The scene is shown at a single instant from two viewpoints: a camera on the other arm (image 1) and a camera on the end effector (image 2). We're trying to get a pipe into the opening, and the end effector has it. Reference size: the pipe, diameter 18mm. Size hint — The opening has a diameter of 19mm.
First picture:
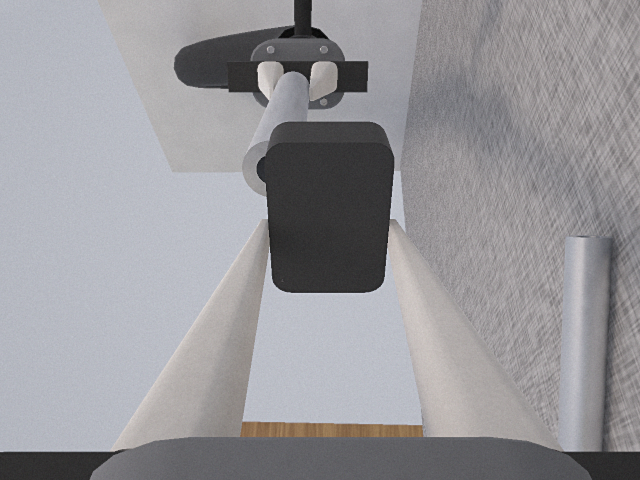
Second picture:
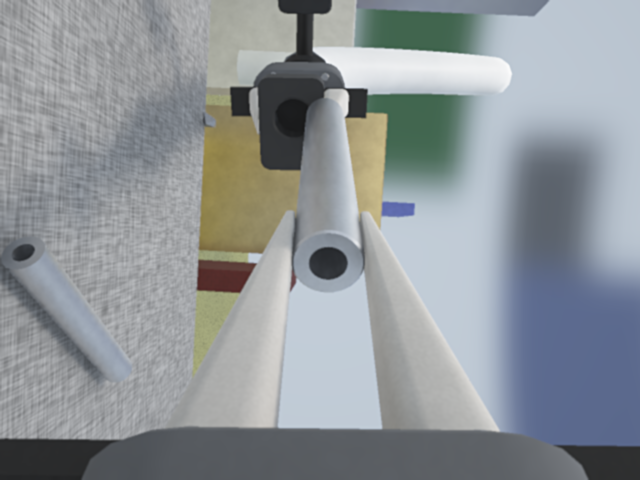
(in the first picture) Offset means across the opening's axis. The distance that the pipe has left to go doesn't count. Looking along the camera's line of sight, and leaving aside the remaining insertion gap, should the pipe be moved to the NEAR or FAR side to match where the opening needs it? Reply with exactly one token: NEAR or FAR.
FAR
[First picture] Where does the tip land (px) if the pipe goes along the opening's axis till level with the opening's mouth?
(270, 178)
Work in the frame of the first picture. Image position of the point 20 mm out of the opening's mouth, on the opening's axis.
(323, 160)
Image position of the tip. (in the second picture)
(325, 117)
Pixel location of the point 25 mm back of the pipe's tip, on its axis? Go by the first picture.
(278, 145)
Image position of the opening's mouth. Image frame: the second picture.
(293, 119)
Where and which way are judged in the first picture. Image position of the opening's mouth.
(324, 186)
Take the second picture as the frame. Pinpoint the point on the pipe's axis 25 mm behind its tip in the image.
(325, 132)
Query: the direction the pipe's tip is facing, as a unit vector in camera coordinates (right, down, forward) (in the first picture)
[0.00, 0.47, -0.89]
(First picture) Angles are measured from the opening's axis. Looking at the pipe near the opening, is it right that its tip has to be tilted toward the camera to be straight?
No
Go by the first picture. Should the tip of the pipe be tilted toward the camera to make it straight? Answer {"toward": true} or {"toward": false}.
{"toward": false}
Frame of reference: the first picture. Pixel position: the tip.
(272, 169)
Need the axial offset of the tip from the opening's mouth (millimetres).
6.5
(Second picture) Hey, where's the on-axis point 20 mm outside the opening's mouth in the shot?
(291, 128)
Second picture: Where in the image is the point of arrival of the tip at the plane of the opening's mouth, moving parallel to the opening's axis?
(325, 114)
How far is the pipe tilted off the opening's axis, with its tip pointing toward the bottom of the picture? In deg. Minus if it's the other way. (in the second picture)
-4
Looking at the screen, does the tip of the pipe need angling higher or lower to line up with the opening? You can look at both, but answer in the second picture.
Lower
